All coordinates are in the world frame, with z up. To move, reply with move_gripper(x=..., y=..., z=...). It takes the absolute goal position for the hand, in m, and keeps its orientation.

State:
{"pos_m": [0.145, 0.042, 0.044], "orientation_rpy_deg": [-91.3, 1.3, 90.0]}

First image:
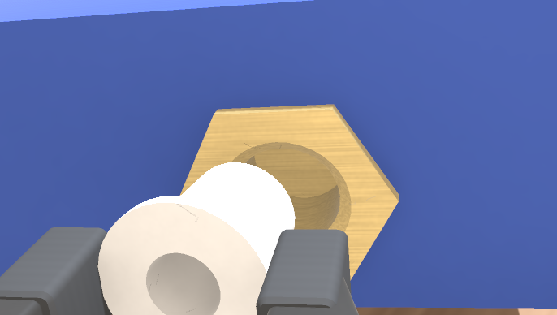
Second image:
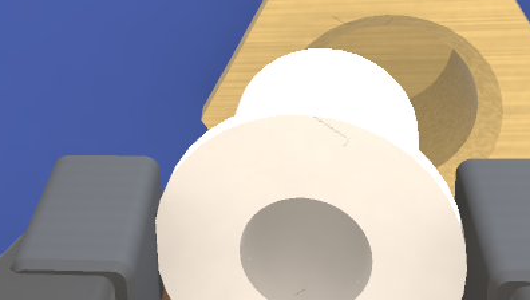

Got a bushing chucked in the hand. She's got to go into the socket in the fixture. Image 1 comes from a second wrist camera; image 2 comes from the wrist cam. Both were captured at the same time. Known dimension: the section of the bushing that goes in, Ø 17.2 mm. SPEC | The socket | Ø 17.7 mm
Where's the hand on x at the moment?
0.145 m
